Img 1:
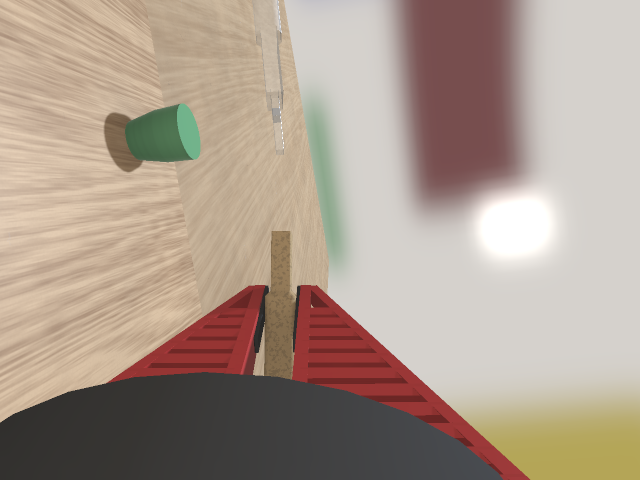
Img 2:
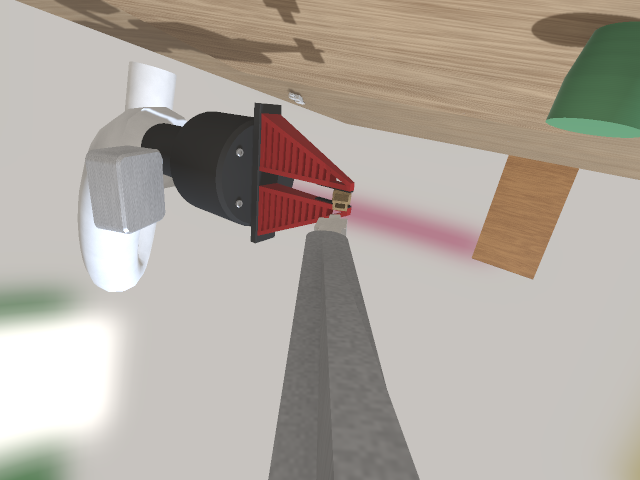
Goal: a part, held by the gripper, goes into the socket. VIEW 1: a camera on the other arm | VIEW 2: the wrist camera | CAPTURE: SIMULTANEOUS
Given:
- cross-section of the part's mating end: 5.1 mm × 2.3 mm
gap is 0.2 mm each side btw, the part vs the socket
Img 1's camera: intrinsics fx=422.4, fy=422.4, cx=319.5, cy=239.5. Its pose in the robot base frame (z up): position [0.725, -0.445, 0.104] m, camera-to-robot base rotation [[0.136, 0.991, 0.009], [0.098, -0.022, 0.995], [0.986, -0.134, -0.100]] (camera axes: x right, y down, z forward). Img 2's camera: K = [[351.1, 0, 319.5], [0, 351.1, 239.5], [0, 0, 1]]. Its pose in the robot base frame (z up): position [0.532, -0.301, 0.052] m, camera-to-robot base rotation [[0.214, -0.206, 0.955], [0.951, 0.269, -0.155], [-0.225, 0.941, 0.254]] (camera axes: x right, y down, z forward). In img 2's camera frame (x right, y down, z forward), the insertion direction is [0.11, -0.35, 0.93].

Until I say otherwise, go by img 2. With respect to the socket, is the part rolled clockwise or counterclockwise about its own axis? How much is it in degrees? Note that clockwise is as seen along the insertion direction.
5° counterclockwise

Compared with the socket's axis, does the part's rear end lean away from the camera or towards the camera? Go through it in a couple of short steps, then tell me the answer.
If it were straight, the part would be seen about 17° from end-on
It's seen about 11° from end-on
Its rear end leans 17 - 11 = 6° towards the camera, so its leading end points away from the camera
=> towards
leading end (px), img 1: (280, 152)
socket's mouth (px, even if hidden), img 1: (282, 232)
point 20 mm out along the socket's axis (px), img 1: (282, 164)
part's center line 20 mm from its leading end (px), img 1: (273, 86)
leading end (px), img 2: (335, 216)
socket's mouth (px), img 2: (340, 205)
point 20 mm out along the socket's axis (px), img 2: (337, 216)
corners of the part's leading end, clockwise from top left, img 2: (329, 214), (340, 214), (340, 219), (329, 218)
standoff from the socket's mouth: 23.3 mm
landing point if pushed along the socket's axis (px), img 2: (337, 204)
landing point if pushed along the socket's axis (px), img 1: (279, 232)

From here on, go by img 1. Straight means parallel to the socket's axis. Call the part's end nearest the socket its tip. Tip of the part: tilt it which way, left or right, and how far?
6° to the left

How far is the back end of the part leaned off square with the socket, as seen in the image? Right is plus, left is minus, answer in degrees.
-6°

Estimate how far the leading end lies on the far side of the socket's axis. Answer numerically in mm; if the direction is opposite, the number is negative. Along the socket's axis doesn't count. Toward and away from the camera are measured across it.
-1.2

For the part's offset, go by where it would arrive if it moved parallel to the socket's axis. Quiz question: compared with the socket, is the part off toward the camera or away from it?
Toward it
